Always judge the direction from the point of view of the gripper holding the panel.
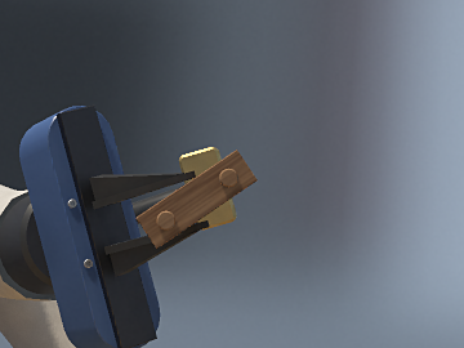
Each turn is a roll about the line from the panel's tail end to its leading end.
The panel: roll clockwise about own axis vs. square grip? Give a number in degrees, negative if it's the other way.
18
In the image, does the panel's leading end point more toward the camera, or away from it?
toward
